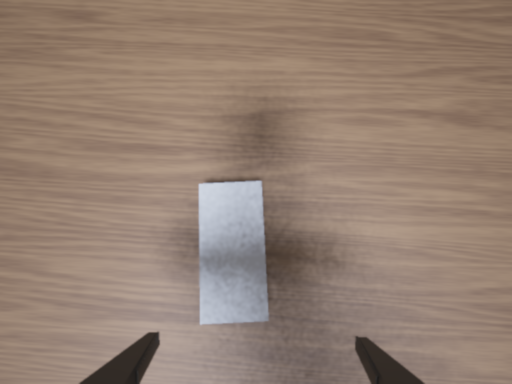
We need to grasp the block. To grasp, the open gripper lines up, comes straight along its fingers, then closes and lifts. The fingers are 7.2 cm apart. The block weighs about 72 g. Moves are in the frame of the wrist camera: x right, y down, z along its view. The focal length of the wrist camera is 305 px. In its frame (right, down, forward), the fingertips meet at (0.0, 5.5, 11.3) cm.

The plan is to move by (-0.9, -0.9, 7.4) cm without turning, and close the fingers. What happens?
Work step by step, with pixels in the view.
Open fingertips: (182, 266) and (300, 268)
Their height above the table: 2.5 cm
Way in: clear.
Between the pads: nothing. They close 0.2 cm short of it.
Answer: The fingers miss it, and close on air.

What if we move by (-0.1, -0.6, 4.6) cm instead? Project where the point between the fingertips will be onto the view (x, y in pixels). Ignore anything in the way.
(253, 285)

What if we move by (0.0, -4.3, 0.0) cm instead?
(257, 224)

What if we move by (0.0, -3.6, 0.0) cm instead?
(257, 242)

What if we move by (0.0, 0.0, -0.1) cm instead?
(257, 340)

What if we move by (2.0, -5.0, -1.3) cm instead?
(319, 207)
